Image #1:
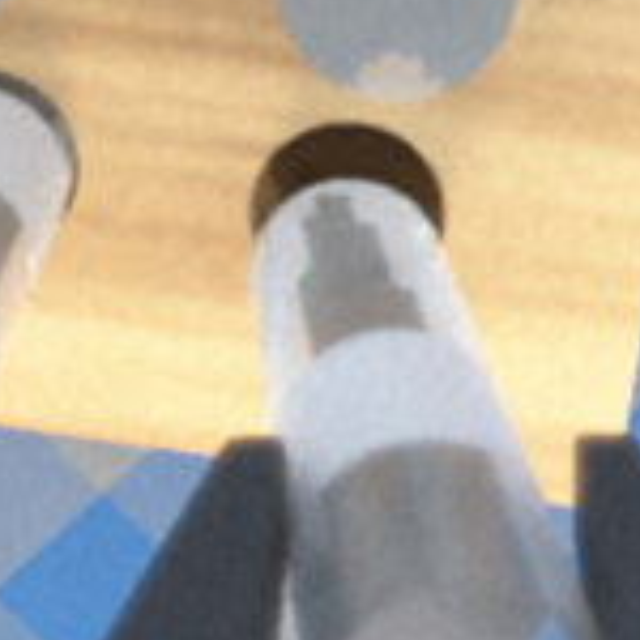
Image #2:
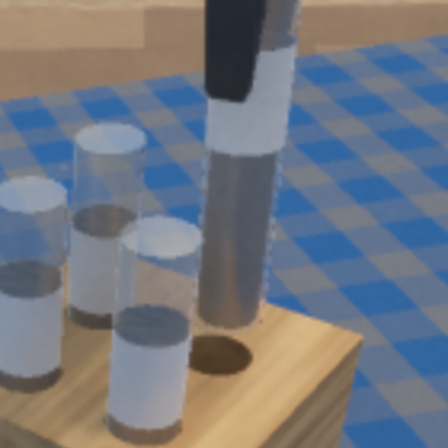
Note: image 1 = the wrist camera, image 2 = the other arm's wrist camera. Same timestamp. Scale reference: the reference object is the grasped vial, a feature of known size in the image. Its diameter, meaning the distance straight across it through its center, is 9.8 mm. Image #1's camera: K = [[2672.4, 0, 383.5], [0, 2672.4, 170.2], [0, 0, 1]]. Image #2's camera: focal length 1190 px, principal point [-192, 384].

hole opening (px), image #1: [347, 215]
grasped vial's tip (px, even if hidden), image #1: [346, 269]
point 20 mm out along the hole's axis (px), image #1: [336, 350]
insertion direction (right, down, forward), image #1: [0.01, -0.29, 0.96]
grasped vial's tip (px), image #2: [225, 321]
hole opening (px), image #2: [214, 354]
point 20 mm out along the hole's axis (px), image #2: [231, 236]
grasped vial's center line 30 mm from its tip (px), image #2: [247, 118]
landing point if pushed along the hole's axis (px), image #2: [220, 355]
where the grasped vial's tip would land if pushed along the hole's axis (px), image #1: [349, 231]
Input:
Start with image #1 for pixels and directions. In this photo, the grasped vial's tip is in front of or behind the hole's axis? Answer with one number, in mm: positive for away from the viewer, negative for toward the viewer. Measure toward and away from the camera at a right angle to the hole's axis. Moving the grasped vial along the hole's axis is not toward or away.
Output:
0.9
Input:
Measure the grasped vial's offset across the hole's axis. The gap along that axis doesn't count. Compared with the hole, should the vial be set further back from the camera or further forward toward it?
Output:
Further forward
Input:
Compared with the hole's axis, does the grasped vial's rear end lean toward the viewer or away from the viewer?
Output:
toward
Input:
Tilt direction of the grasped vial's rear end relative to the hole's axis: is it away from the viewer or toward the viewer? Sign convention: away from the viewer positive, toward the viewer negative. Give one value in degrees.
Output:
-4
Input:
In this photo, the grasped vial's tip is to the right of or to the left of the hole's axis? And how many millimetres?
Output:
right, 0.1 mm
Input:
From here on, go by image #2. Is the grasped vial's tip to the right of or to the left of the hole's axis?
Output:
right
